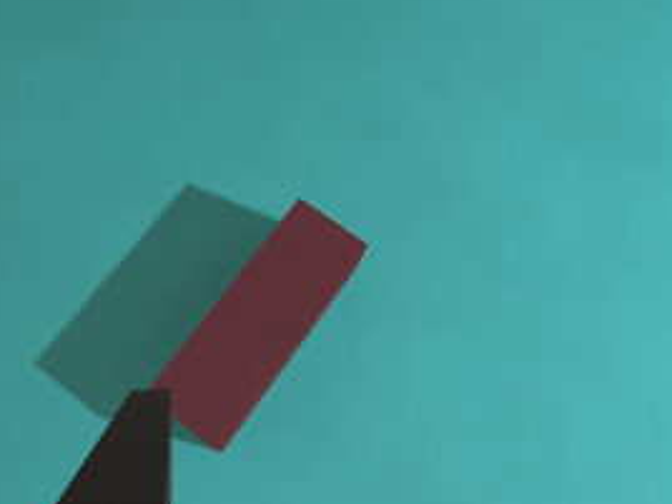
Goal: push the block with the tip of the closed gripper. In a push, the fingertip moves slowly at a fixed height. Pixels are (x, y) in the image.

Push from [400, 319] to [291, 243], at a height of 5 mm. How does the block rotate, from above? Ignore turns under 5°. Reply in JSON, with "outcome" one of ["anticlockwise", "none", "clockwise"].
{"outcome": "anticlockwise"}
